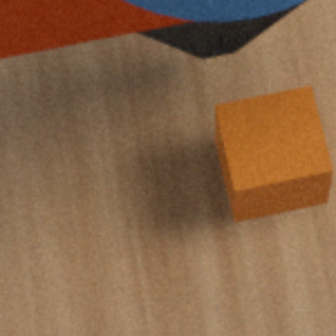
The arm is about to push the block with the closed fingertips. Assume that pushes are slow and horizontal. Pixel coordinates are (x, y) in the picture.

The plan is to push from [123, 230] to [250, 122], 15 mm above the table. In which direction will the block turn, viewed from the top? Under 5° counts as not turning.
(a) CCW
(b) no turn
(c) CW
c
